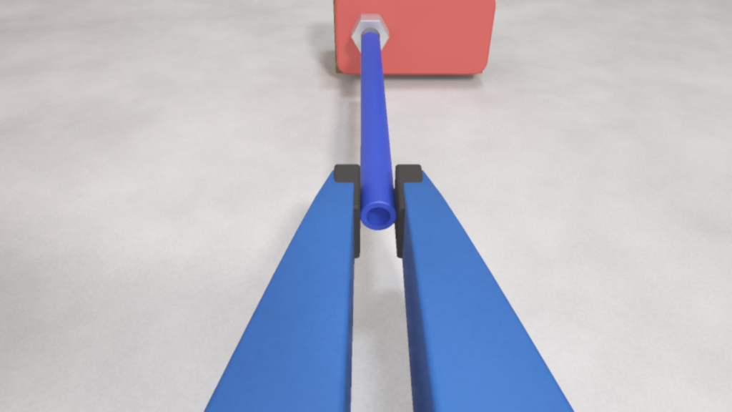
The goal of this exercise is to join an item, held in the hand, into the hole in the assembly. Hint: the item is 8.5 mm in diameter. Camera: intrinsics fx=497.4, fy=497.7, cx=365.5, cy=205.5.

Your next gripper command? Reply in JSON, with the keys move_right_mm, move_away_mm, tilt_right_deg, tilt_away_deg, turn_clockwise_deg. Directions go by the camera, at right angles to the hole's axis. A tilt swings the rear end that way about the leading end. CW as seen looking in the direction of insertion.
{"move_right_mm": 0.0, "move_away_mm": 0.0, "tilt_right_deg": 0, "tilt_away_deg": 0, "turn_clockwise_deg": 0}

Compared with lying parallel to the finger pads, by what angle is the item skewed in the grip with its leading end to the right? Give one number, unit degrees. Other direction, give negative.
0

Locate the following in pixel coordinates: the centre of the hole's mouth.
(370, 37)

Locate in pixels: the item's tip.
(370, 41)

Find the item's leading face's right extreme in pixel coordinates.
(380, 41)

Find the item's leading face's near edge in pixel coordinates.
(370, 31)

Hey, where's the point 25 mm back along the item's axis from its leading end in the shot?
(371, 61)

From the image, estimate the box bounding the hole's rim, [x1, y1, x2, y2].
[360, 27, 380, 47]

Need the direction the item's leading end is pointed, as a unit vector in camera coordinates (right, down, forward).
[-0.01, -0.59, 0.81]

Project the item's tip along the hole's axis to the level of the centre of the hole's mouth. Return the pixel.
(370, 37)

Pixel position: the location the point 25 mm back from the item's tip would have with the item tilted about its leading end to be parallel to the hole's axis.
(370, 61)
